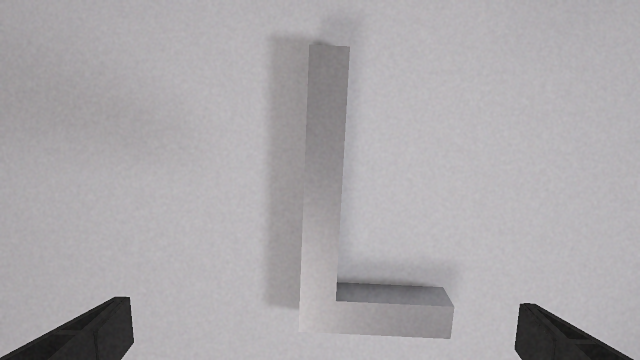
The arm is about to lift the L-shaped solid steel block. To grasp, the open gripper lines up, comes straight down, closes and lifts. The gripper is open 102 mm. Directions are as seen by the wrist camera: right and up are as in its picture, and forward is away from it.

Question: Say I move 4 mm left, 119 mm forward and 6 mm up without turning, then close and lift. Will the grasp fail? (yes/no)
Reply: no

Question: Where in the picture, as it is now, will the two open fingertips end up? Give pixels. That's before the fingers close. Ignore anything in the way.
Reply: [221, 237] and [409, 240]
